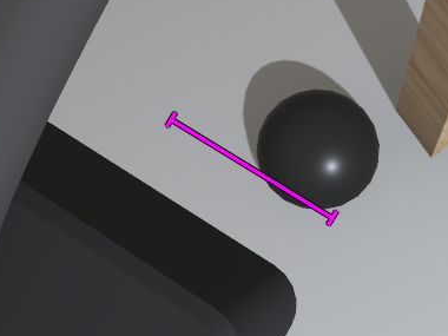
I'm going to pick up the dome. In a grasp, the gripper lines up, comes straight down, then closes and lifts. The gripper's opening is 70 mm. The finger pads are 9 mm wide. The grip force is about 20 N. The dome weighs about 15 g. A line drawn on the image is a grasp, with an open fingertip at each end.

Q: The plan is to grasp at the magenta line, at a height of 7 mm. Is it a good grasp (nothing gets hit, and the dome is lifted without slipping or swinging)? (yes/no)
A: no
